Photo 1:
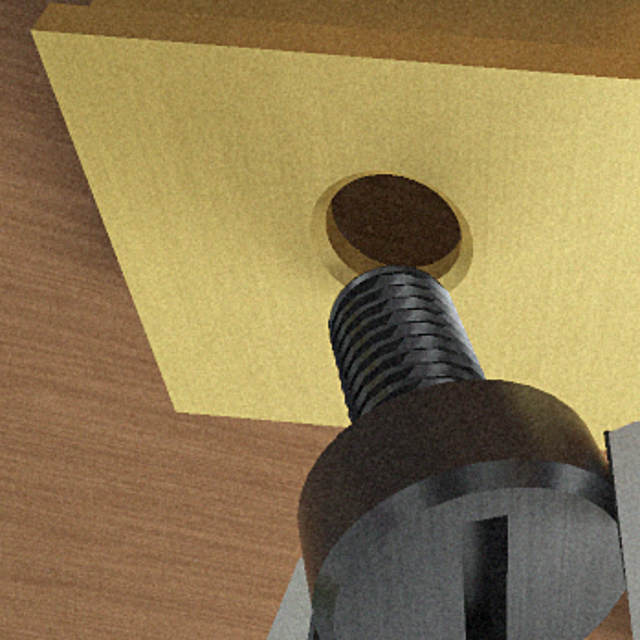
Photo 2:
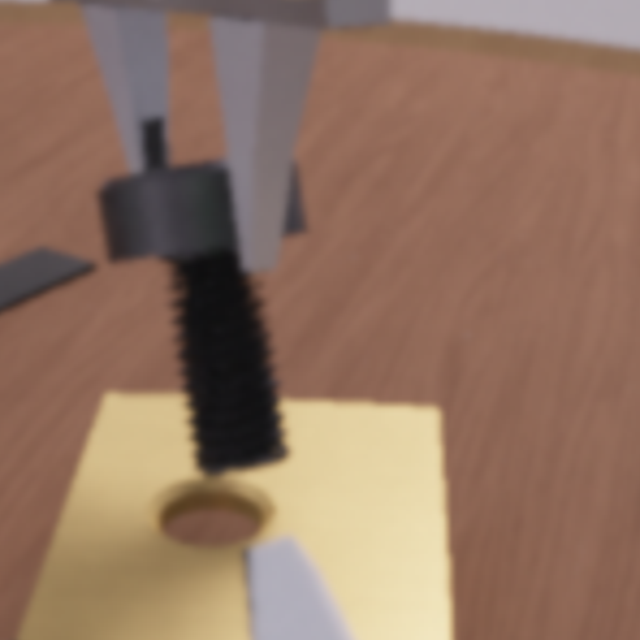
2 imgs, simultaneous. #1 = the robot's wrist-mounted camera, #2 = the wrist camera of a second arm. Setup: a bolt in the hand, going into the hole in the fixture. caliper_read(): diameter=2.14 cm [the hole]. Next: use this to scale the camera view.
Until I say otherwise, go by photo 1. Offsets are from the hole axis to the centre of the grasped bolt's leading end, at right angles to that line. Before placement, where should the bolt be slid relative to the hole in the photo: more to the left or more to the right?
It should be slid more to the left.
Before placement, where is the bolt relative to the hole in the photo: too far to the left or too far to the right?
It's too far to the right.
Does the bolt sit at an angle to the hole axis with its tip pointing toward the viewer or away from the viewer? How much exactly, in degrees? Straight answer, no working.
15 degrees away
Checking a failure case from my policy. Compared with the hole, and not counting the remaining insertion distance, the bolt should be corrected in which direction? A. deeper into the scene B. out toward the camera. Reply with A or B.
B
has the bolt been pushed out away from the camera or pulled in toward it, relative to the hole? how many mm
pushed out away from the camera, 5.7 mm
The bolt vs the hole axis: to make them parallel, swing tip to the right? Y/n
yes
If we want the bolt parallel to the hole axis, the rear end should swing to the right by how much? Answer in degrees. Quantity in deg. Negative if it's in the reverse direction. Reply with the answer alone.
-17
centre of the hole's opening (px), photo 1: (391, 242)
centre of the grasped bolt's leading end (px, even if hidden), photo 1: (390, 319)
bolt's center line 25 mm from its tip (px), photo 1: (424, 420)
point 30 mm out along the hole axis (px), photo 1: (359, 386)
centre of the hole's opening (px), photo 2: (211, 510)
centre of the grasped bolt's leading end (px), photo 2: (242, 463)
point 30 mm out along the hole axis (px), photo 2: (208, 374)
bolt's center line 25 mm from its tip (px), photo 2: (222, 335)
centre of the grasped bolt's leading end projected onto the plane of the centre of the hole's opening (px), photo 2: (242, 508)
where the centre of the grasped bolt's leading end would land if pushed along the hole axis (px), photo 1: (400, 274)
